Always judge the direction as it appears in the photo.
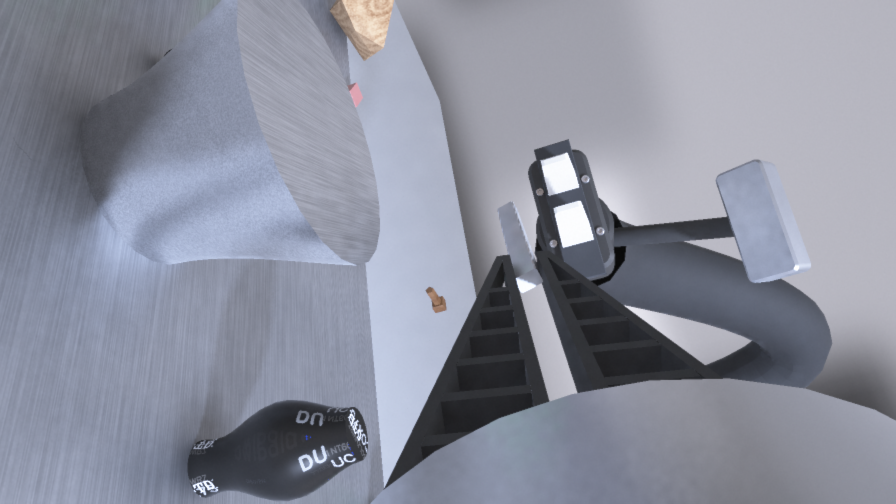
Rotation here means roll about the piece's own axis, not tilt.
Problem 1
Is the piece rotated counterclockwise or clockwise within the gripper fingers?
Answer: counterclockwise

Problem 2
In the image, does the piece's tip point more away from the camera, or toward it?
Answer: away

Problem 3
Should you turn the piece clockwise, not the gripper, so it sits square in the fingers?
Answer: yes
